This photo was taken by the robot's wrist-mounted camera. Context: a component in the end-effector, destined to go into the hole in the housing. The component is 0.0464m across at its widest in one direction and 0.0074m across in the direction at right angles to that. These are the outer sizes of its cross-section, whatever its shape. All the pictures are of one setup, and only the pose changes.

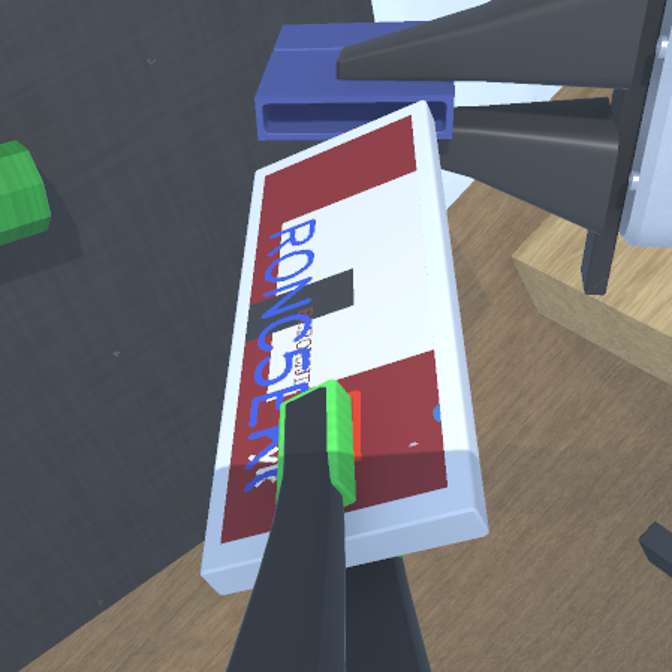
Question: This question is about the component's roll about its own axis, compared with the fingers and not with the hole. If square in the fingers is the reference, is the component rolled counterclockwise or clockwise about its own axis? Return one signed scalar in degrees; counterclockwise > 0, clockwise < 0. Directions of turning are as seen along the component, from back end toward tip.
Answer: -8
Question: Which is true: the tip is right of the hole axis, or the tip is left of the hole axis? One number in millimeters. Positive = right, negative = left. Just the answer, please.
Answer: -1
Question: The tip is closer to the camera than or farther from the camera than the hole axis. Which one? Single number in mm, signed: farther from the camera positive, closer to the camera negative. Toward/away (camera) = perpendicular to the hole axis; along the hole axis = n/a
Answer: +3
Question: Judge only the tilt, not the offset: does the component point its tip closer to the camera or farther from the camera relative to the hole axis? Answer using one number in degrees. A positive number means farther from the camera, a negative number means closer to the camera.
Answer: -3
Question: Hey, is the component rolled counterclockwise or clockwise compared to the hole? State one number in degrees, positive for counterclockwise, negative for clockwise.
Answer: +23
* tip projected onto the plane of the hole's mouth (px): (345, 127)
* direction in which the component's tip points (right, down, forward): [0.07, -0.71, 0.70]

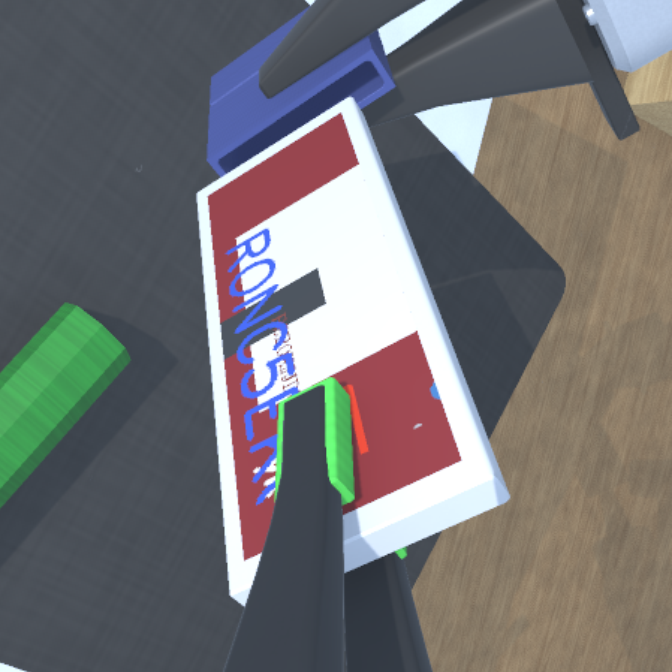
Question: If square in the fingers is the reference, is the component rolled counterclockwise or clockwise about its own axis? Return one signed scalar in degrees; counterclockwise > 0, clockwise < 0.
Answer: -2
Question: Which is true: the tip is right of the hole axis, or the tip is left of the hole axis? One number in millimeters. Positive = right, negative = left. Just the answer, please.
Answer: -6
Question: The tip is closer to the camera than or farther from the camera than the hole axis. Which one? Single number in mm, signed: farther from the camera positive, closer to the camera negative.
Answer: +3
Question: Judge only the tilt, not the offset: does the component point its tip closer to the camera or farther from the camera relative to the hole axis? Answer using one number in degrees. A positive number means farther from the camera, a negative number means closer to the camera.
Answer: -2
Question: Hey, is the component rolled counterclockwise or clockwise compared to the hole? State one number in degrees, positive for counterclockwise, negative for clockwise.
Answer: -3
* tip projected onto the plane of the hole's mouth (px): (276, 138)
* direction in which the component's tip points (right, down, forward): [-0.09, -0.69, 0.72]

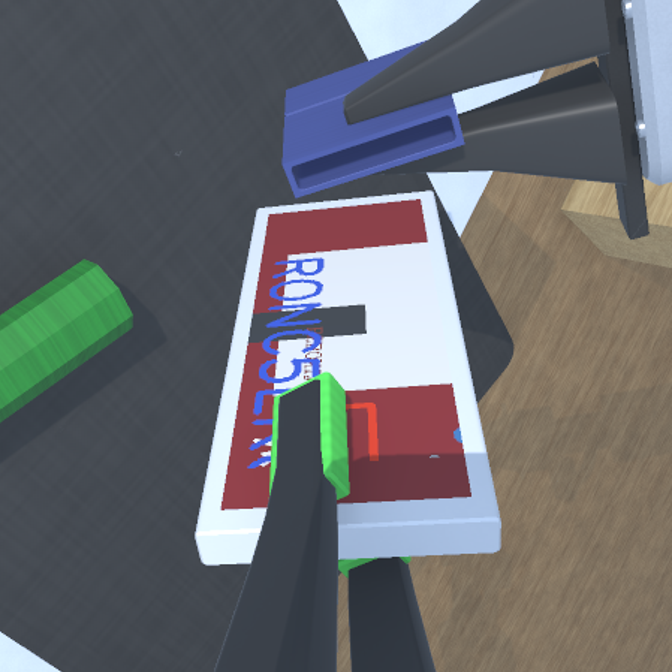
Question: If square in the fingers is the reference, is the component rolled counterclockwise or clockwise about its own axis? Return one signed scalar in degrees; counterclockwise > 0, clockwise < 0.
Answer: -27
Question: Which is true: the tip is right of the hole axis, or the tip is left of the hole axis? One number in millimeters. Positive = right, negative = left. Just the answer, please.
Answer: -9
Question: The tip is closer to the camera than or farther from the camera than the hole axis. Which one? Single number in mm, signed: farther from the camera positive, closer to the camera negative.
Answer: +1
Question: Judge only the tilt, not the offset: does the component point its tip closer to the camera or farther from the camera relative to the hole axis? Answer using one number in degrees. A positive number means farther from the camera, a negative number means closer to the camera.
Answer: +6
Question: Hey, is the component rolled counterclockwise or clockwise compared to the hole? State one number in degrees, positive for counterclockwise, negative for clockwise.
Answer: -12
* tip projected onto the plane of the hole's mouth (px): (341, 161)
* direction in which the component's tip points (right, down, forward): [0.08, -0.58, 0.81]

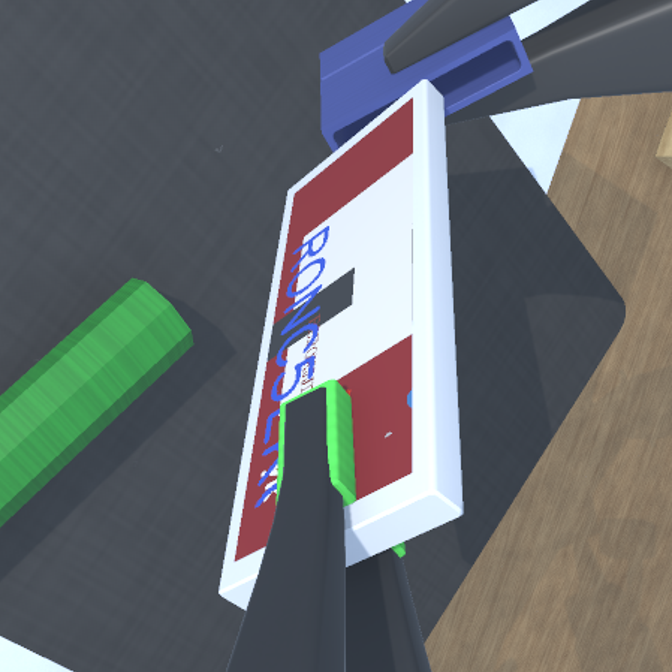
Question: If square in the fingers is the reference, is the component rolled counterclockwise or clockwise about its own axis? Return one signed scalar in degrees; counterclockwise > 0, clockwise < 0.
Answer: +11
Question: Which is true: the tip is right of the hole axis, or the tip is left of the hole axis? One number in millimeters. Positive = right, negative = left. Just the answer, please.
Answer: -17
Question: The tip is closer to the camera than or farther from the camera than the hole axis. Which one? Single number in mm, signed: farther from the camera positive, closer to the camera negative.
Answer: +7
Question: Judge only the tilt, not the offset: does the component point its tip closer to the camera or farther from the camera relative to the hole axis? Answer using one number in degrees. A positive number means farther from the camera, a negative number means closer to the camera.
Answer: -4
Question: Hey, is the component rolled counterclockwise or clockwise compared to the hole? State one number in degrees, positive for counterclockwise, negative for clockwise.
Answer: +15
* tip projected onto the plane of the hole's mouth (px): (361, 142)
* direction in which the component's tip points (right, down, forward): [0.12, -0.72, 0.69]
